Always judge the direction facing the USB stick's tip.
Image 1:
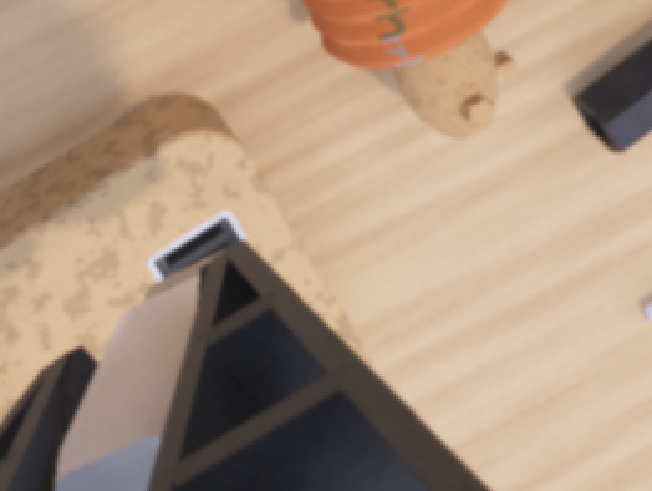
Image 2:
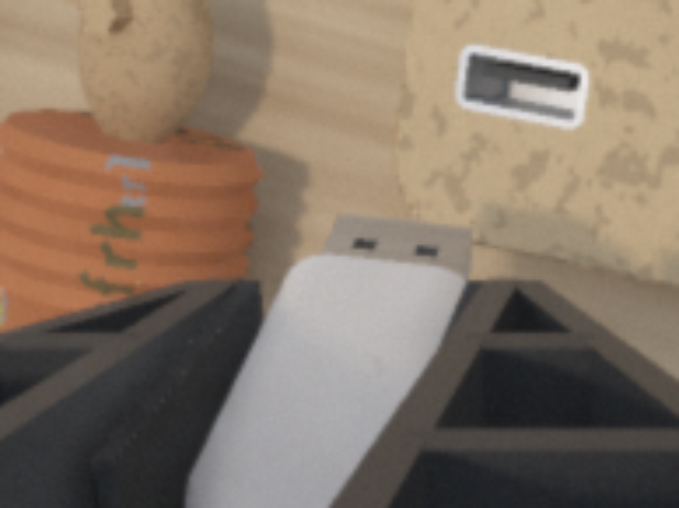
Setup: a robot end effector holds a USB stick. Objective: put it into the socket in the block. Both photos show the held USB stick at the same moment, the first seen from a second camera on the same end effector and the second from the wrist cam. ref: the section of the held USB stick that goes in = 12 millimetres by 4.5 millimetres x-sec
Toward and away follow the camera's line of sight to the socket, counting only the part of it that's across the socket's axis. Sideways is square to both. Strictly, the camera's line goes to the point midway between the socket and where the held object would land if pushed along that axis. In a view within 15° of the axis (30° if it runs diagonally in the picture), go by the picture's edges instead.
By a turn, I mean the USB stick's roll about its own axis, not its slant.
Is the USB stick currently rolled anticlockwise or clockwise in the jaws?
Anticlockwise

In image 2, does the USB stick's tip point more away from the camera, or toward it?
Away
